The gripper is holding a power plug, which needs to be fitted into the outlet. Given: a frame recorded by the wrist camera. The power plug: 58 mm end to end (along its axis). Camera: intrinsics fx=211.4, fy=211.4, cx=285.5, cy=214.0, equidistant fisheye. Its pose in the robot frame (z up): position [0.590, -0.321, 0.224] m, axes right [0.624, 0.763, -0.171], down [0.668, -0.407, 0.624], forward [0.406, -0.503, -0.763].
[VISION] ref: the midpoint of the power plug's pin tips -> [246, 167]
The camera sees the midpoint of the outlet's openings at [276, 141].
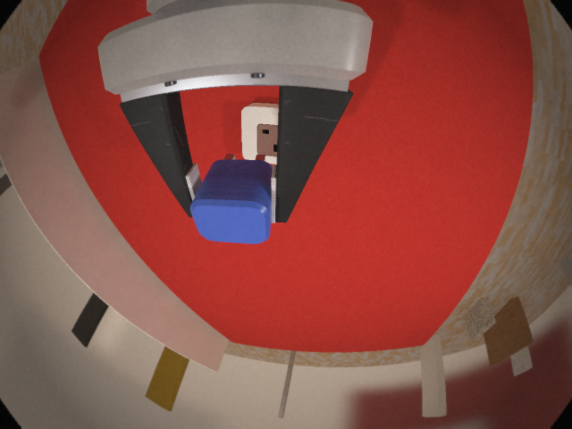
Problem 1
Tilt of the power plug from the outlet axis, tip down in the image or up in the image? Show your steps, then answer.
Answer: Tip at [246, 167]
50 mm back along its center line: [232, 215]
If it were straight, that would be at [218, 207]
The difference has a component of 7.3 px down in the image
At about 1.43 px/mm, that's 7.3 / 1.43 = 5.1 mm
Its tail end leans asin(5.1 / 50) = 6° that way, so its tip points up in the image
Final answer: up
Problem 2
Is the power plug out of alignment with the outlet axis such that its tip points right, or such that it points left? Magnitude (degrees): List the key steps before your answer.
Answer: Tip at [246, 167]
50 mm back along its center line: [232, 215]
If it were straight, that would be at [218, 207]
The difference has a component of 11.8 px right
At about 1.6 px/mm, that's 11.8 / 1.6 = 7.4 mm
Its tail end leans asin(7.4 / 50) = 9° that way, so its tip points left
Final answer: 9° left
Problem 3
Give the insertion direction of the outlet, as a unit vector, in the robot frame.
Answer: [0.00, 0.00, -1.00]
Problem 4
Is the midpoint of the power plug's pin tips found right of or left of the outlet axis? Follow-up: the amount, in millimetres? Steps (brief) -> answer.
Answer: Tip at [246, 167], outlet at [276, 141]
Gap along the axis ≈ 69.0 mm
Pushed straight in, it lands at [268, 137]
Its miss has a component of 7.0 px left
Scale that way ≈ 0.96 px/mm
Offset = 7.0 / 0.96 = 7.3 mm
Final answer: 7.3 mm left
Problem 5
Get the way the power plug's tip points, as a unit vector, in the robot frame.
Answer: [-0.17, -0.05, -0.98]
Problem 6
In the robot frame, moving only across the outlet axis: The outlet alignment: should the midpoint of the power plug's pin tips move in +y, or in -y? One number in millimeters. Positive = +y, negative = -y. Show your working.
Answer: Move right ≈ 7.3 mm, along [0.63, 0.77, 0.00]
Move down in the image ≈ 3.7 mm, along [0.77, -0.63, 0.00]
y: 7.3 × 0.77 + 3.7 × -0.63 = 3.3 mm
Final answer: 3.3
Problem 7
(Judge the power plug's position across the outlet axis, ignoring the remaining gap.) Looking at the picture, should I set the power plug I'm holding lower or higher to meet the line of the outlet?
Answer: lower
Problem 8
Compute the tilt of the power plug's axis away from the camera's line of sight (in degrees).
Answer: 34
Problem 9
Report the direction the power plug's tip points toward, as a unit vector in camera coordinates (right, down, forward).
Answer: [0.02, -0.71, 0.70]
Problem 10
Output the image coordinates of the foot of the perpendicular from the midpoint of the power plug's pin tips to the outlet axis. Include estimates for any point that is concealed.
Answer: [256, 172]
